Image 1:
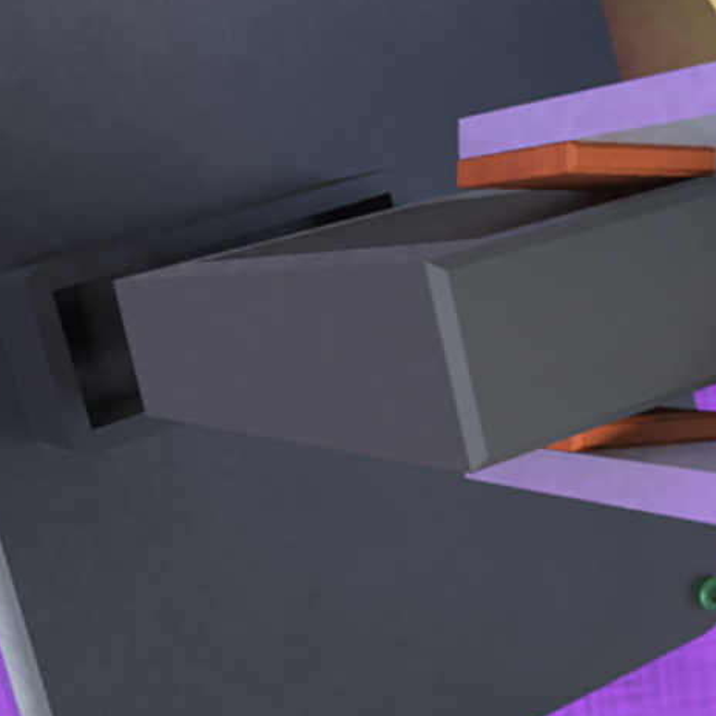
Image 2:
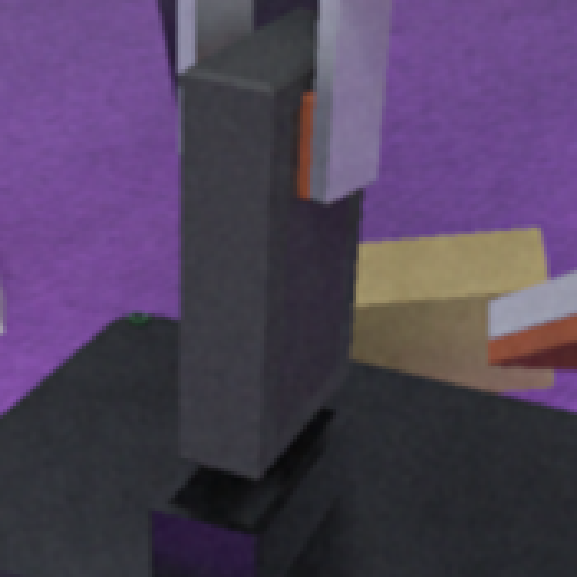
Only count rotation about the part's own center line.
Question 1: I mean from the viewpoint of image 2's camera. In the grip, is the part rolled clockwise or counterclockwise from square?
Counterclockwise
